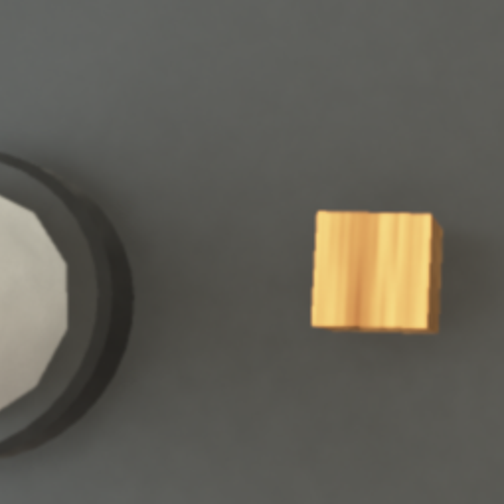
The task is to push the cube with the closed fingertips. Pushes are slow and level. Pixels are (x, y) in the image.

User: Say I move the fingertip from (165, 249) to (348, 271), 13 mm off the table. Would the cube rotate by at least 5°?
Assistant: No.
